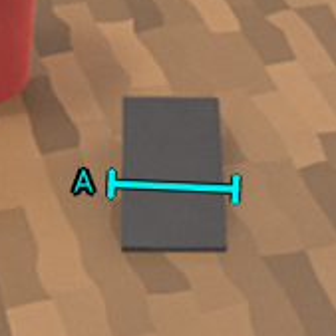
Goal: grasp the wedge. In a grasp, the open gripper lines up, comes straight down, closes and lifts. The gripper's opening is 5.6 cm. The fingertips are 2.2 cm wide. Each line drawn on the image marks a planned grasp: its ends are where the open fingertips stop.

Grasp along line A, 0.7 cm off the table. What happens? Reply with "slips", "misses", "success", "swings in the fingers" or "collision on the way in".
success
